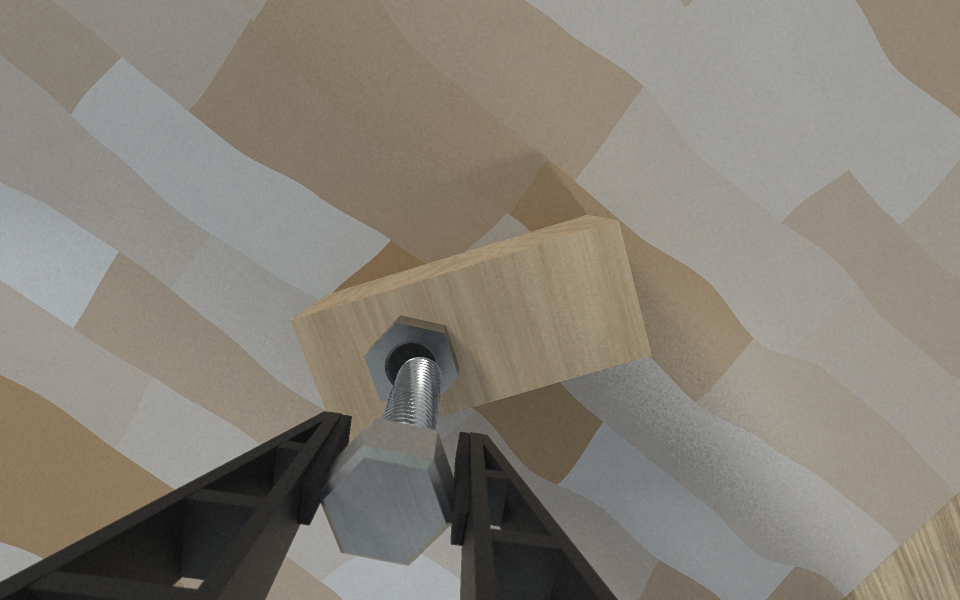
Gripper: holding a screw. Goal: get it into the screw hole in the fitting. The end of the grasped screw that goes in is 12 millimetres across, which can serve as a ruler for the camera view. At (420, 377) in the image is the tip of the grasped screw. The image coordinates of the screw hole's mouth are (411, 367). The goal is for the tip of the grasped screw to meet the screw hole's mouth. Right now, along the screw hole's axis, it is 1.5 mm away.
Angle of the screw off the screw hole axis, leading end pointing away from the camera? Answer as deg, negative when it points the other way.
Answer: 0

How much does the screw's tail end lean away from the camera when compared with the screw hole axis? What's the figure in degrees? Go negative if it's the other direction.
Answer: 0

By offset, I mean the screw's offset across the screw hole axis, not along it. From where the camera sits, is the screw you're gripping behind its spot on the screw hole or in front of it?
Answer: Behind

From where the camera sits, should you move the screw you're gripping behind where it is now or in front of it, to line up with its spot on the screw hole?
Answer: In front

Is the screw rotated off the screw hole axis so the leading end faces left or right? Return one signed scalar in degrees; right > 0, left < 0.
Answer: 0

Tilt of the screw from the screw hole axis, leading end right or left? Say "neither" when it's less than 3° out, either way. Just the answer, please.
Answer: neither
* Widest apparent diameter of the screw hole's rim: 49 px
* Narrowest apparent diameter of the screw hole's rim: 46 px
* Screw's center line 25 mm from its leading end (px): (409, 418)
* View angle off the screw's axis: 21°
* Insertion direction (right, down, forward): [-0.01, -0.20, 0.98]
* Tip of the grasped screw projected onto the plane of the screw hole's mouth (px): (421, 375)
